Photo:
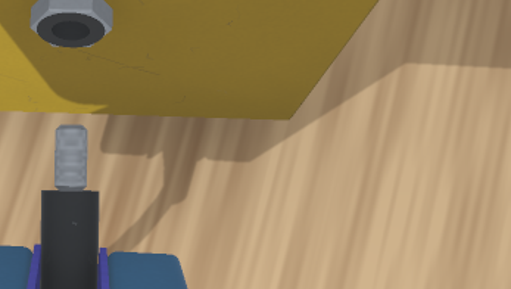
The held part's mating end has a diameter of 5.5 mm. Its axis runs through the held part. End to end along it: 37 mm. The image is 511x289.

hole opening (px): (70, 30)
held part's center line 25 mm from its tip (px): (68, 272)
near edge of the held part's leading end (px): (71, 124)
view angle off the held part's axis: 86°

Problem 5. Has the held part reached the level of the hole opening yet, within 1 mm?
no
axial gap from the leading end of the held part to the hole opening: 13.6 mm
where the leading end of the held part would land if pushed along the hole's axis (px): (75, 50)

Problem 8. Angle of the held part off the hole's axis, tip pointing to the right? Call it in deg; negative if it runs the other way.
-2

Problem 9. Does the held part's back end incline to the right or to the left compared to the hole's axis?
right

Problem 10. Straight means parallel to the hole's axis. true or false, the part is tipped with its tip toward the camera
true

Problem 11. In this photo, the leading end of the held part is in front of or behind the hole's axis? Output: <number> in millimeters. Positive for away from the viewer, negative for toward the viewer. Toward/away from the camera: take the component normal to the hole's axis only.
+6.7

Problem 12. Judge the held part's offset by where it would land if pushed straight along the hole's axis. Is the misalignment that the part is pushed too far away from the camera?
Yes
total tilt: 18°
